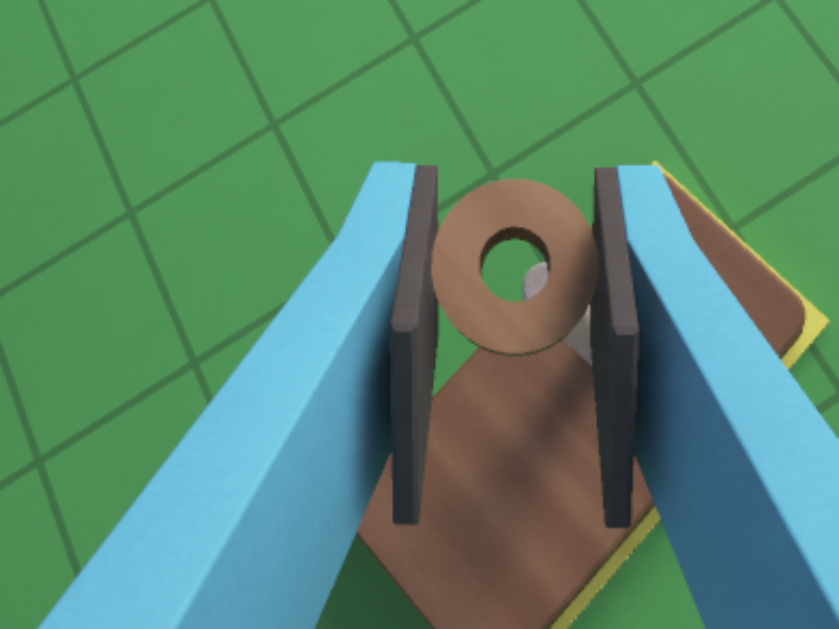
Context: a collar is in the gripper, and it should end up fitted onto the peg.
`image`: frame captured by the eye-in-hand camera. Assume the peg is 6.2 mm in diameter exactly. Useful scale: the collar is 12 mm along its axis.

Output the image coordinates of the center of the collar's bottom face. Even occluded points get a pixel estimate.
[514, 273]
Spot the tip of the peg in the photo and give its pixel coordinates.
[546, 287]
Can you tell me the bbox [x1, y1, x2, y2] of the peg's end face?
[524, 265, 567, 310]
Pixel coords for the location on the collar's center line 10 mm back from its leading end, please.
[514, 265]
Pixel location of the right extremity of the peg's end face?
[568, 287]
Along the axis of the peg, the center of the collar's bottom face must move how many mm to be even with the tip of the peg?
Hard to tell when looking along the axis: about 0 to 14 mm. A side view would settle it.
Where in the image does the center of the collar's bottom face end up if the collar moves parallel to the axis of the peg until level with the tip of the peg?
[528, 287]
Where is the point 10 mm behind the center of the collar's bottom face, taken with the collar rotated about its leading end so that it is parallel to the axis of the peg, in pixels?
[499, 258]
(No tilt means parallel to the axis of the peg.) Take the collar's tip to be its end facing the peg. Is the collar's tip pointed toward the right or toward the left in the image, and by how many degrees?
Toward the left, 9°
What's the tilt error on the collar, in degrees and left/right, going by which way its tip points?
9° left
